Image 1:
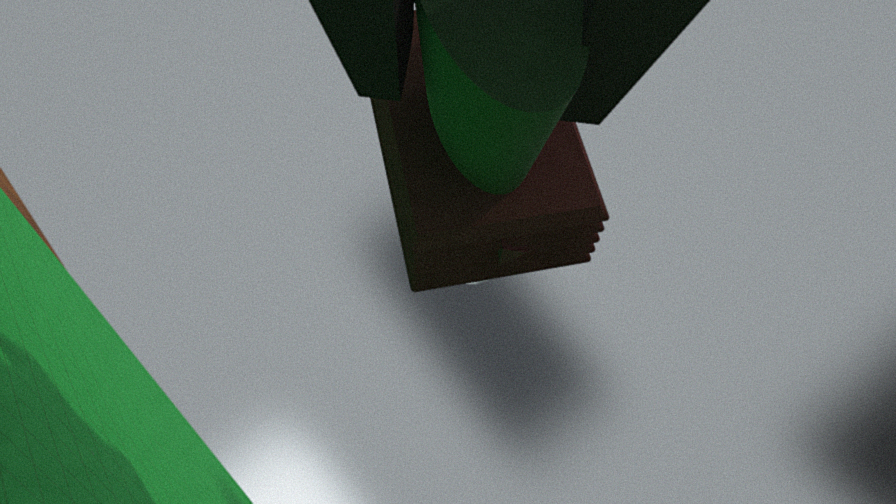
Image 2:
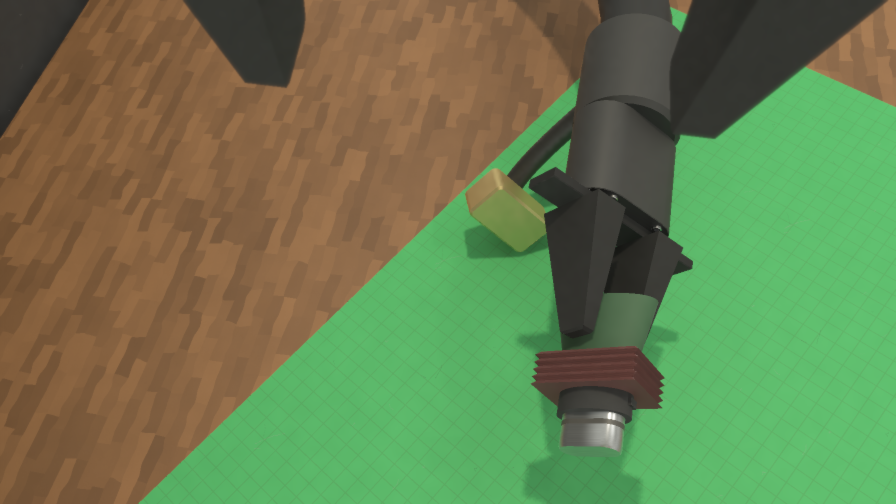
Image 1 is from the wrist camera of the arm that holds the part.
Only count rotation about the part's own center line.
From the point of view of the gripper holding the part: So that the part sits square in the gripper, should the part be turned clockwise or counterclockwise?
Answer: Clockwise

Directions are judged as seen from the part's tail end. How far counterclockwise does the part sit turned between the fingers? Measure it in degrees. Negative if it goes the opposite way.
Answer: 19

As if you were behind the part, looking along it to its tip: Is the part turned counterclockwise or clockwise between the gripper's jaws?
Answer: Counterclockwise

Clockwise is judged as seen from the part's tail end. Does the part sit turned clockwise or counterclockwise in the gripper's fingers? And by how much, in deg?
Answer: 19 degrees counterclockwise
